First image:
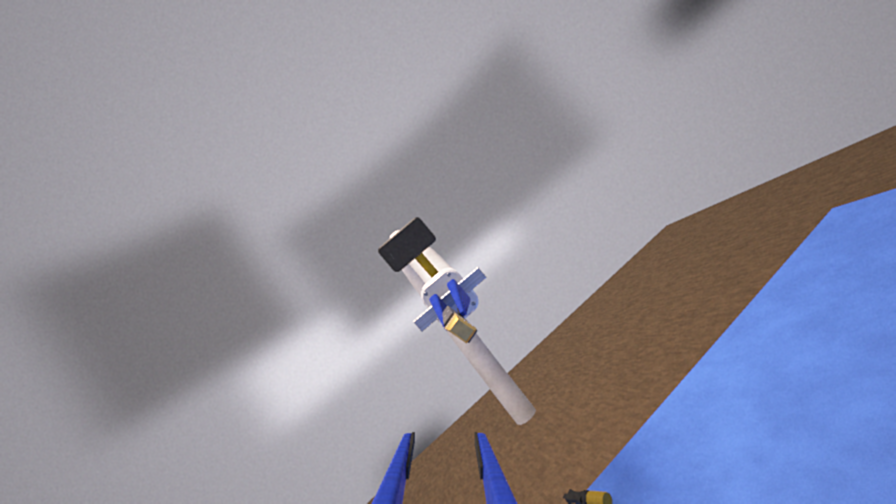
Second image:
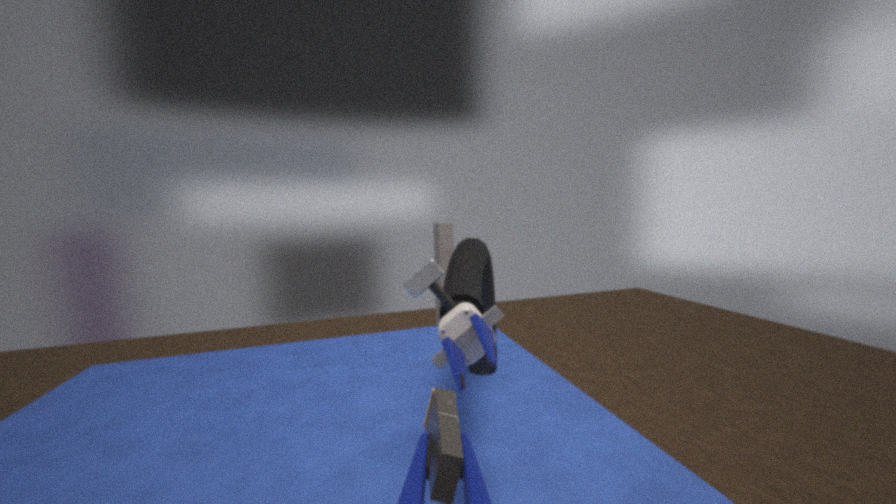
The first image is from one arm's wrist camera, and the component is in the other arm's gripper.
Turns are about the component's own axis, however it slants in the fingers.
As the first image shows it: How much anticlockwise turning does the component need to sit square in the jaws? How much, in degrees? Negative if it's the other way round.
-15

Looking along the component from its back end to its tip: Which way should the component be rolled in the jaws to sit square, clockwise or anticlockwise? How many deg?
15° anticlockwise

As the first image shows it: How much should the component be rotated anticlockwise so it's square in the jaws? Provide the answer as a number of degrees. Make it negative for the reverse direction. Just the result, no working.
-15

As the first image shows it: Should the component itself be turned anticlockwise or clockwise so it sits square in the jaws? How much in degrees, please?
15° clockwise
